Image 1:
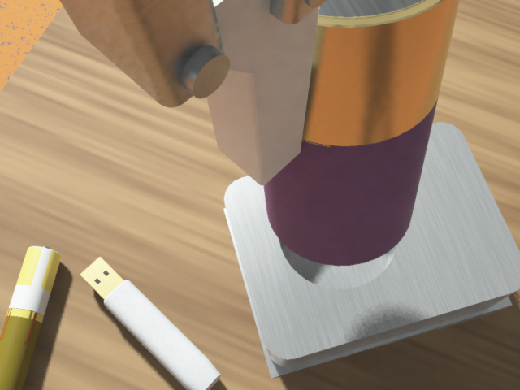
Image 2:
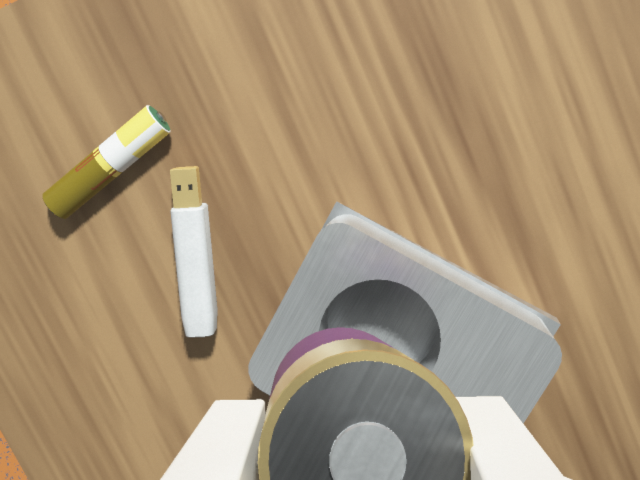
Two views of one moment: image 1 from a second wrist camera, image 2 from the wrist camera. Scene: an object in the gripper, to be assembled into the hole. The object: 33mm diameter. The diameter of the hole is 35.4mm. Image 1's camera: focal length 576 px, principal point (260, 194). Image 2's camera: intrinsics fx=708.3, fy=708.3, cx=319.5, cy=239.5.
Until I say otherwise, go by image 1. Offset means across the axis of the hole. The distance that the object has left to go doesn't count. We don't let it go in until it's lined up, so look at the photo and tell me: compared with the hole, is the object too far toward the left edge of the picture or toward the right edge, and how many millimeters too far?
Toward the left edge, 1.1 mm
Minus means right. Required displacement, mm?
-1.1 mm
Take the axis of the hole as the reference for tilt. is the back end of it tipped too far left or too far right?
left
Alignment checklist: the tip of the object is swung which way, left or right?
right
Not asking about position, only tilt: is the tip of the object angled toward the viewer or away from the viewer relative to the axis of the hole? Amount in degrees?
15° toward
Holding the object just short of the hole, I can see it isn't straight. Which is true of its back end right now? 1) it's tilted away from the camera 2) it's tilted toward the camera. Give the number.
1
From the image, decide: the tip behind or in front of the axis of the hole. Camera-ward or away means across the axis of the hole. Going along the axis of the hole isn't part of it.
in front
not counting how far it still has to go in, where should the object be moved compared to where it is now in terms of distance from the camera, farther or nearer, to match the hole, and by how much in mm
farther, 7.4 mm
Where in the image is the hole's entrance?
(337, 230)
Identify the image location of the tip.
(338, 204)
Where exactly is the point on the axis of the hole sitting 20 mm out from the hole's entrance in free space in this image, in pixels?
(342, 206)
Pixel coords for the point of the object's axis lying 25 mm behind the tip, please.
(341, 128)
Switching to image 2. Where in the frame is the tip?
(341, 397)
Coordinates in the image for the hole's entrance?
(379, 339)
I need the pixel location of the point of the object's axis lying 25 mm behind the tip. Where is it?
(349, 416)
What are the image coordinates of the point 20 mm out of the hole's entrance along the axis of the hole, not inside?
(374, 360)
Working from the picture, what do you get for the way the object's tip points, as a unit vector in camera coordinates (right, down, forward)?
[-0.04, 0.07, 1.00]
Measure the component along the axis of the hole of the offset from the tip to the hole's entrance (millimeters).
39.8
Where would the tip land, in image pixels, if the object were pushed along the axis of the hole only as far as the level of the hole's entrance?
(355, 348)
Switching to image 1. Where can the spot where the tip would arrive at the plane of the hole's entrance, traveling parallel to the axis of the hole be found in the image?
(329, 253)
